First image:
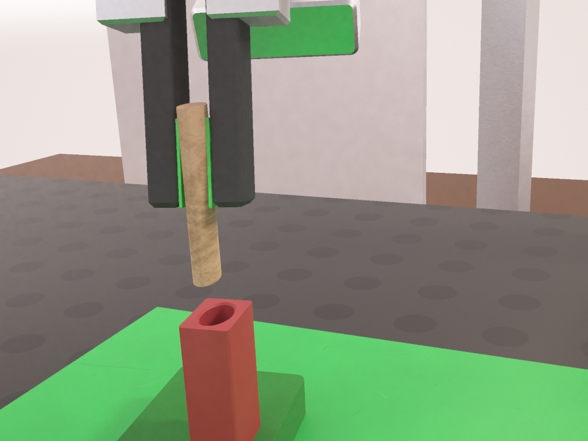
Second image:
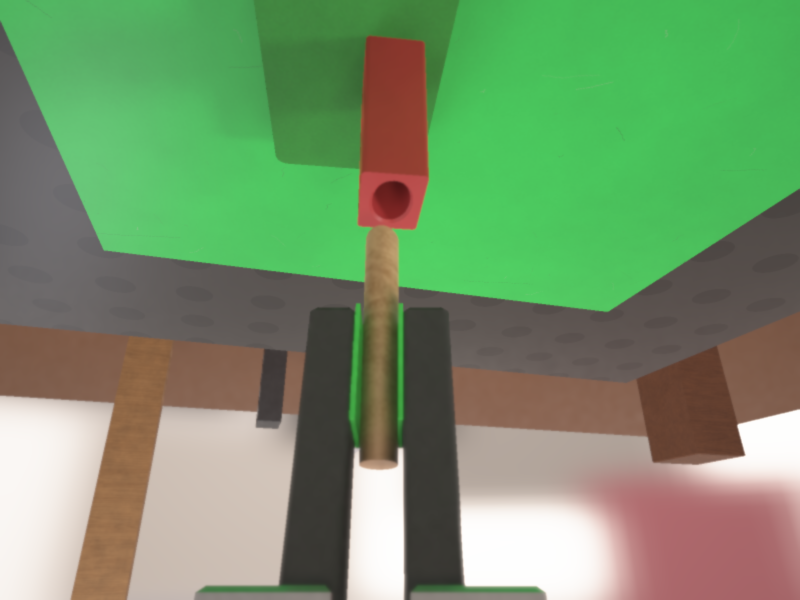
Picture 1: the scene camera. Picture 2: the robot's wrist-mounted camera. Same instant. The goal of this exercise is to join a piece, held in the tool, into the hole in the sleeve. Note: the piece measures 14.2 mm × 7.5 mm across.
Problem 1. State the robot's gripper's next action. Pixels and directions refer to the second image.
Roll the piece 7 deg clockwise, as seen from its back end. Shift the piece 2 mm right. Then slide it straight in.
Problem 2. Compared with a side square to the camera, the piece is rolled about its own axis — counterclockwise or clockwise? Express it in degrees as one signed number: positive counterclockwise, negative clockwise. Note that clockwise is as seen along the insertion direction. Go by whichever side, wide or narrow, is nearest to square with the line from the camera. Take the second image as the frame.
2
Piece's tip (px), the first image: [207, 277]
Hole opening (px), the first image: [216, 313]
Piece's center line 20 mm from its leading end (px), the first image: [201, 210]
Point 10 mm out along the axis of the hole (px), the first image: [214, 281]
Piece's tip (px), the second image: [382, 242]
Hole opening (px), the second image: [391, 203]
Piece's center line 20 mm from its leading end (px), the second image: [381, 323]
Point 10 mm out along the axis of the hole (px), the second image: [390, 239]
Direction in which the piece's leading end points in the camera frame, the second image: [0.00, -0.91, 0.41]
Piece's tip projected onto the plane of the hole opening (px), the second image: [382, 202]
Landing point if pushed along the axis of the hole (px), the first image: [210, 313]
